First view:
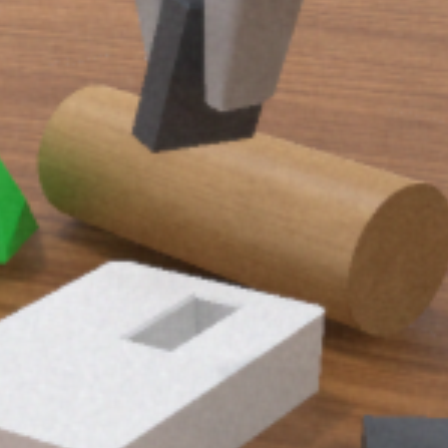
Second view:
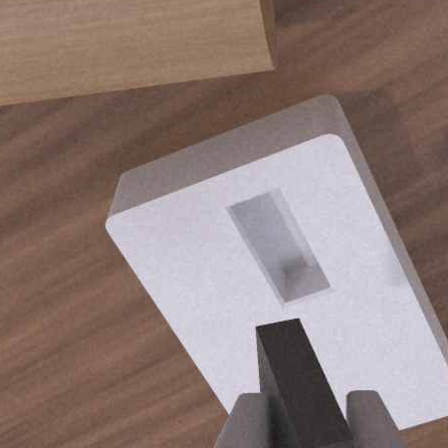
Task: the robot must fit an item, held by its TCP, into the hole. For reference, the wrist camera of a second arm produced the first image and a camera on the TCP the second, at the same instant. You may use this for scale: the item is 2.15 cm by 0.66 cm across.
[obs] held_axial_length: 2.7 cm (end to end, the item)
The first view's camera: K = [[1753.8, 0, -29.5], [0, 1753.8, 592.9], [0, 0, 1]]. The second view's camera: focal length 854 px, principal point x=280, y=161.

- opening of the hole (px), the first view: x=183, y=321
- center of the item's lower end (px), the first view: x=192, y=139
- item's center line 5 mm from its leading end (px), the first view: x=199, y=112
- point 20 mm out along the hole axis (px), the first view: x=186, y=214
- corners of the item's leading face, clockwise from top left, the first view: x=136, y=138, x=229, y=125, x=246, y=139, x=152, y=153
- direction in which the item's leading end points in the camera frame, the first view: [-0.15, 0.73, 0.67]
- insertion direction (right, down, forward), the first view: [0.03, 0.85, 0.52]
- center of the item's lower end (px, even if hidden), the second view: x=279, y=375
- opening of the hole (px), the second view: x=282, y=250
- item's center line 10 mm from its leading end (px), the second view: x=296, y=421
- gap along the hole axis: 33.1 mm
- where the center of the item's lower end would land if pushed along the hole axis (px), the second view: x=280, y=246
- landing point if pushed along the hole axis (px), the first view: x=186, y=319
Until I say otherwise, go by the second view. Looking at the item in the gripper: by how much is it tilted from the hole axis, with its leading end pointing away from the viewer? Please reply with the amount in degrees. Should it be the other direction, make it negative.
4
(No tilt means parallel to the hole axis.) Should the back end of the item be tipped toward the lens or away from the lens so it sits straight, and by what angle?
Away from the lens, 4°
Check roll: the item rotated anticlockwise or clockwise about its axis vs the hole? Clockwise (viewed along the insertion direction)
clockwise
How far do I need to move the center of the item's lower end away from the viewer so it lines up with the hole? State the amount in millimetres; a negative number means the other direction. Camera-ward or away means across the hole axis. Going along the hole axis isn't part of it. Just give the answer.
0.8
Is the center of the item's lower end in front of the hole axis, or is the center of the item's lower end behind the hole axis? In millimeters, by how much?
0.8 mm in front
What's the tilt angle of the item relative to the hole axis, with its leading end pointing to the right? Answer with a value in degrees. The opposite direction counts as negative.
-15
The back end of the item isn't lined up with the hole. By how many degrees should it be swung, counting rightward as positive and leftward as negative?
-15°
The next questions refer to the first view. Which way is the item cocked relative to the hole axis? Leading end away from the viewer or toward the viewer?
away
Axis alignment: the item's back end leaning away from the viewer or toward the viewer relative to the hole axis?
toward
